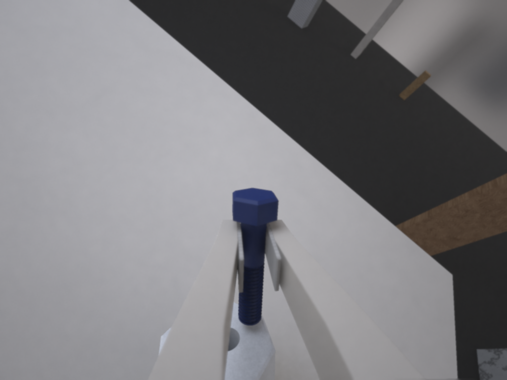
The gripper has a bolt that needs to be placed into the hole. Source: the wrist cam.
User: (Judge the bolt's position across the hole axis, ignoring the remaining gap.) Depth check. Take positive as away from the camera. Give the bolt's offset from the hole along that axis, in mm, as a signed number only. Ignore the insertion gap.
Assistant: +6
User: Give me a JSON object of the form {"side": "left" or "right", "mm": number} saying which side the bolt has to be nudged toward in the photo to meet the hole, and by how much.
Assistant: {"side": "left", "mm": 12}
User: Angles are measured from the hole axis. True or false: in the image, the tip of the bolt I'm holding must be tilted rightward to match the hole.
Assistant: True
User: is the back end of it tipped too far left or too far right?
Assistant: right
